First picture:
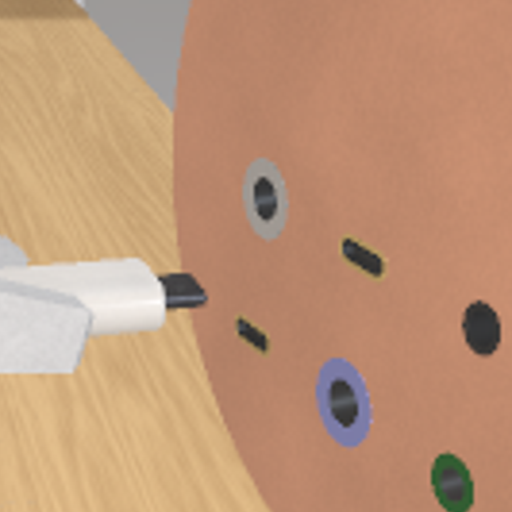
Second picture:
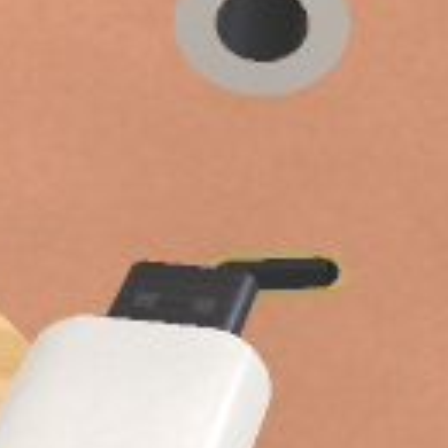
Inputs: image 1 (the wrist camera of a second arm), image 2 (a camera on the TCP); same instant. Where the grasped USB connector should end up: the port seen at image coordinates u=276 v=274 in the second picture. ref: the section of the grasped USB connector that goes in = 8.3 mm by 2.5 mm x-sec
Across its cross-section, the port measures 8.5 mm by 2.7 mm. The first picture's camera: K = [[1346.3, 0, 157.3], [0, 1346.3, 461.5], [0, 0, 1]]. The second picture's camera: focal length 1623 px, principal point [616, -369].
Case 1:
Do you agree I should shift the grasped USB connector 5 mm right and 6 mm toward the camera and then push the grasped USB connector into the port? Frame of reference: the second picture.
No. That move goes the wrong way. Swing the grasped USB connector's back end 10.3° right, pivoting on its tip. Move the grasped USB connector 5 mm right and 6 mm away from the camera. Then slide it straight in.
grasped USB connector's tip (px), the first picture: [197, 289]
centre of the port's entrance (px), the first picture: [252, 335]
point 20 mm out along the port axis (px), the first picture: [129, 359]
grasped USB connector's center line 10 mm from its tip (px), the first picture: [130, 295]
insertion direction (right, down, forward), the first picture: [0.88, -0.21, 0.44]
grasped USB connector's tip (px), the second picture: [194, 278]
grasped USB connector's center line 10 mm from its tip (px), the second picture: [135, 406]
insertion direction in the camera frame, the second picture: [-0.09, -0.37, 0.93]
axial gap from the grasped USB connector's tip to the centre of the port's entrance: 7 mm
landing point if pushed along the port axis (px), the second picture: [211, 196]
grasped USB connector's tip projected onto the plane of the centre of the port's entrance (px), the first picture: [241, 281]
